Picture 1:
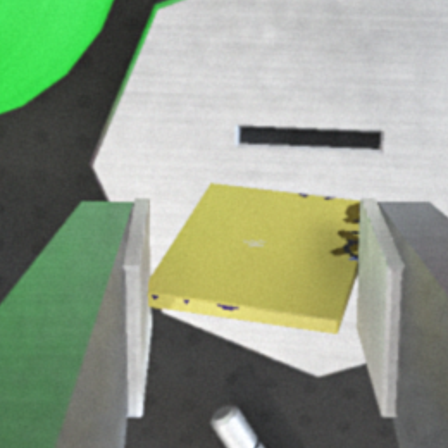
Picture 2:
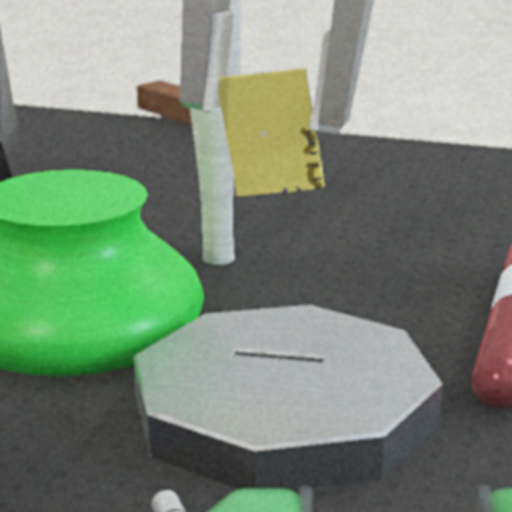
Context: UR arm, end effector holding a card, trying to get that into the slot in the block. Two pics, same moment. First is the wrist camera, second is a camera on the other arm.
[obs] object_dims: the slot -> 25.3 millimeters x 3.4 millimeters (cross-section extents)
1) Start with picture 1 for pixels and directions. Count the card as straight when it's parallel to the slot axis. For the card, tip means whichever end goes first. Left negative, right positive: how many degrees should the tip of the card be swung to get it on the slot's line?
-9.4°

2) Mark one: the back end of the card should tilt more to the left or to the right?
right

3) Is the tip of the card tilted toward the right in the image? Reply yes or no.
yes

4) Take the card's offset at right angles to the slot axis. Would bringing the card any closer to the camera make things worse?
Yes

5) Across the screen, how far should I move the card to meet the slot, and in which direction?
1.7 mm to the right
